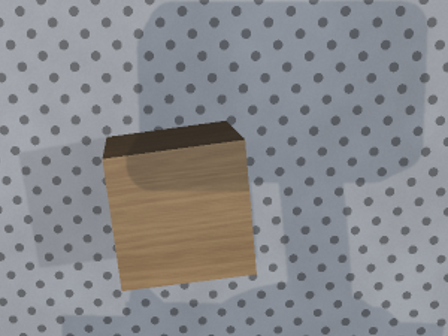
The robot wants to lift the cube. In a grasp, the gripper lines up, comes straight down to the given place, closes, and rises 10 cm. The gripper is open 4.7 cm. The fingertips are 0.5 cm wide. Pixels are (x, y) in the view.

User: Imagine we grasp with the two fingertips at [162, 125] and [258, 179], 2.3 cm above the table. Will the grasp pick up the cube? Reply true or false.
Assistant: false
